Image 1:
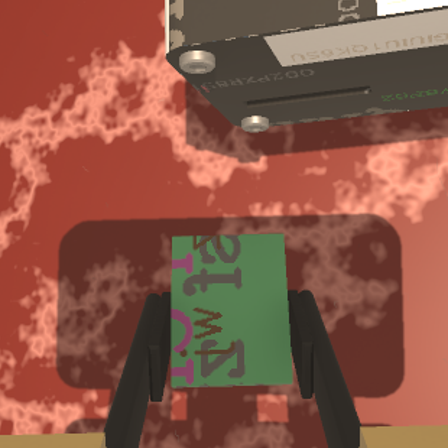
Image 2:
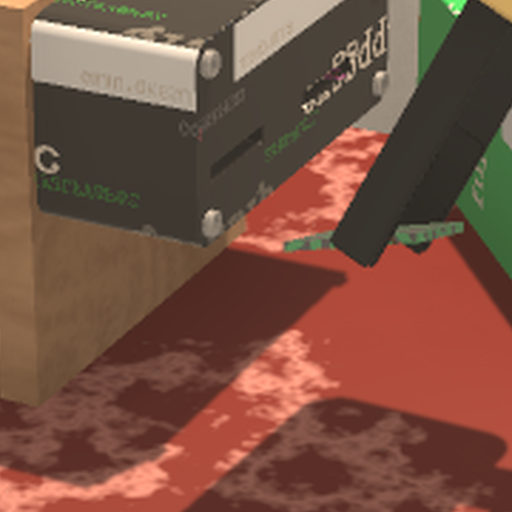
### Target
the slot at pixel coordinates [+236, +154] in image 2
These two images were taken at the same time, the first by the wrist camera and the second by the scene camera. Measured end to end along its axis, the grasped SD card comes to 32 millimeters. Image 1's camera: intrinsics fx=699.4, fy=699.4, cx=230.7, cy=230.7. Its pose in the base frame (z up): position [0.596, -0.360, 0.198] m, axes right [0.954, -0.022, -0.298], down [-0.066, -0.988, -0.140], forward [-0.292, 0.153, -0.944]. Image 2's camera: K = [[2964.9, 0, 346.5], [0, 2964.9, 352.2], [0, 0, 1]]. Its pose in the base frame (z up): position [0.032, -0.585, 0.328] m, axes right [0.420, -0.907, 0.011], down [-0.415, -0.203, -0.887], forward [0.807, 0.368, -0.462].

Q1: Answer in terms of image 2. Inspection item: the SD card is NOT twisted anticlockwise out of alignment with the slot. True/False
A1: True
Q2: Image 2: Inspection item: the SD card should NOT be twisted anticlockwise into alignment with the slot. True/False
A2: False
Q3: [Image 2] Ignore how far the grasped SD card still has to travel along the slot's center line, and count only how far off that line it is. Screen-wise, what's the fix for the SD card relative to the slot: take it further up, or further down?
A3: Take it further up on the screen.
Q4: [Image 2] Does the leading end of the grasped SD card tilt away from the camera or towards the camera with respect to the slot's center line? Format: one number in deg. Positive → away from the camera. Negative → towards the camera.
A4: 2.1
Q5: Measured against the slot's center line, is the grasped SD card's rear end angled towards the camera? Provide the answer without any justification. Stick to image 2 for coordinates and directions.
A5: yes
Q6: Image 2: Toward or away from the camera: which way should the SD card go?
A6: Away from the camera
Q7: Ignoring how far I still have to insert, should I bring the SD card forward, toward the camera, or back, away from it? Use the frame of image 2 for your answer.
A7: I should bring it back.
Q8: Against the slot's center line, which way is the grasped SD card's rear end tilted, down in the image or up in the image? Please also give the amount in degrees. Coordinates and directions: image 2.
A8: up, 14.4°
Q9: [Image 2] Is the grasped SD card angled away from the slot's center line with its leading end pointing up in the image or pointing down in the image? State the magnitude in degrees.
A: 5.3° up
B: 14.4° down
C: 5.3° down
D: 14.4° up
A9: B
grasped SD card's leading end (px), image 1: (227, 236)
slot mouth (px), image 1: (306, 97)
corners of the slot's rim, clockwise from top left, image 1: (241, 101), (369, 85), (372, 92), (247, 107)
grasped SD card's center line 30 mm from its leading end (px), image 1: (231, 375)
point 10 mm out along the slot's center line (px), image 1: (308, 144)
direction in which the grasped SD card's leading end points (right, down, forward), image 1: [-0.03, -0.92, 0.40]
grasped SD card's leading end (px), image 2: (305, 241)
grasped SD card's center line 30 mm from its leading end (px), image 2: (435, 232)
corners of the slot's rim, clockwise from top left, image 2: (210, 166), (262, 124), (262, 141), (210, 184)
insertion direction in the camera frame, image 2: [-0.91, -0.20, 0.37]
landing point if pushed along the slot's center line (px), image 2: (196, 218)
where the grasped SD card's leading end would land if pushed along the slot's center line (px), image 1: (225, 118)
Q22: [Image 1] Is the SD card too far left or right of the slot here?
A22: left
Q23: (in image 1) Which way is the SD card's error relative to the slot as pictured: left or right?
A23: Left
